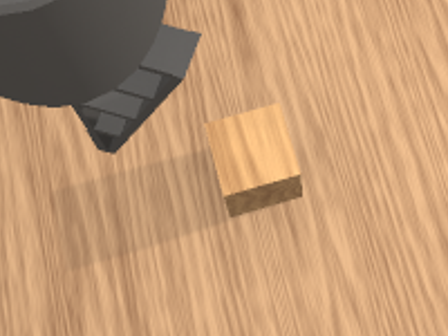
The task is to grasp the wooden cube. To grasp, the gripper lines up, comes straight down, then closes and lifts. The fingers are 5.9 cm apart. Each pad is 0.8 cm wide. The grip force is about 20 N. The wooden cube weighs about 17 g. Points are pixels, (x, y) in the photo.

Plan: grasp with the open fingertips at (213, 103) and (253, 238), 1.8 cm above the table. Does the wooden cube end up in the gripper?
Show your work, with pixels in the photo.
Way in: clear.
The fingers overlap it by 1.3 cm from their tips.
Width at the pads: 3.0 cm
Once gripped, the pads press on it head-on.
Weight: about 17 g
Center of mass: (254, 161), 0.9 cm horizontally from the middle of where it's gripped
The pads can hold that.
Answer: Yes
